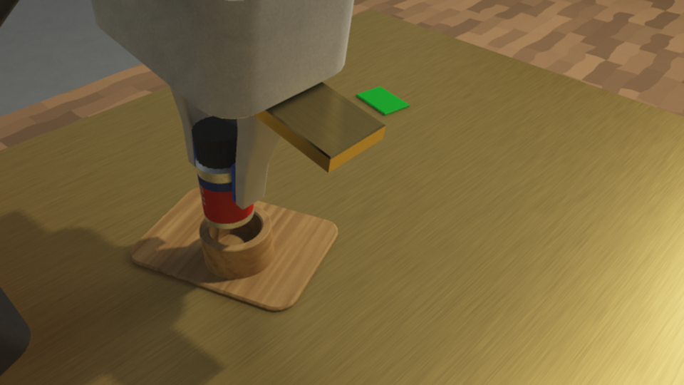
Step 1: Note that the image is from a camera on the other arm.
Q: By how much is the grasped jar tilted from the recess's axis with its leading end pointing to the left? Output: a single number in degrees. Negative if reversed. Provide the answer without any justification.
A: 1

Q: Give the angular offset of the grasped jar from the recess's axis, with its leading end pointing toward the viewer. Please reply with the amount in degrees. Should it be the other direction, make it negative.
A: 0
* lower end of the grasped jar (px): [229, 216]
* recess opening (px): [235, 225]
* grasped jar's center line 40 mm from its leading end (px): [219, 136]
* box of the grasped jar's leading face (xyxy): [210, 204, 249, 229]
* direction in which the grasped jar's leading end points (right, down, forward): [-0.02, 0.79, 0.61]
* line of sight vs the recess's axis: 49°
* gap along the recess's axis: 6.7 mm
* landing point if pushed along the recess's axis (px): [231, 228]
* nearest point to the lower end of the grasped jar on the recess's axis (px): [233, 214]
